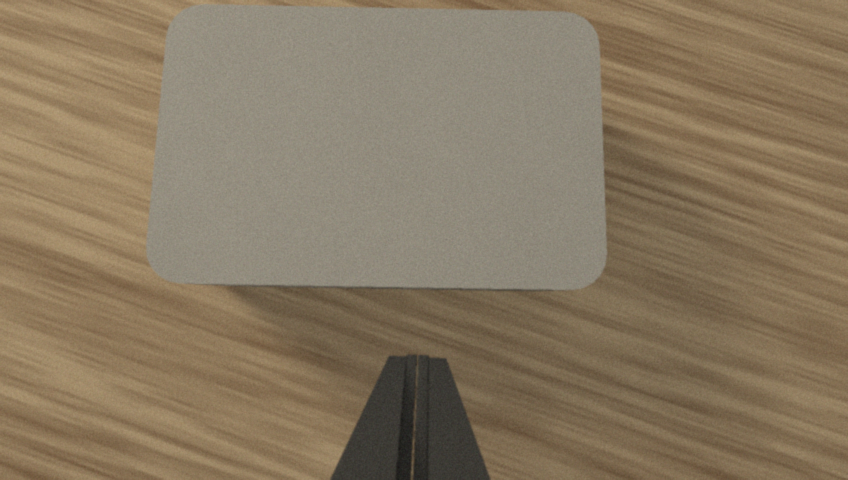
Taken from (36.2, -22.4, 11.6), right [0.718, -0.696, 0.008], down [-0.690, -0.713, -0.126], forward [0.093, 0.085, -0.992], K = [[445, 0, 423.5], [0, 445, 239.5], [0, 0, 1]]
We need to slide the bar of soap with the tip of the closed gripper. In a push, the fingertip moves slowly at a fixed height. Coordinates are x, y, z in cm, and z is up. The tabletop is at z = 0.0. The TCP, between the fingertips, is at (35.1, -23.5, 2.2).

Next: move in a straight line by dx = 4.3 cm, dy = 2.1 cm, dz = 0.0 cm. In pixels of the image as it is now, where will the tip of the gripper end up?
(491, 162)

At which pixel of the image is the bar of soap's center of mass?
(385, 161)

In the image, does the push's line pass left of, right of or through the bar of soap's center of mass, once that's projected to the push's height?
Right of it

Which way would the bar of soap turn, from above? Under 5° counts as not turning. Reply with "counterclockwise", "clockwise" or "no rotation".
counterclockwise
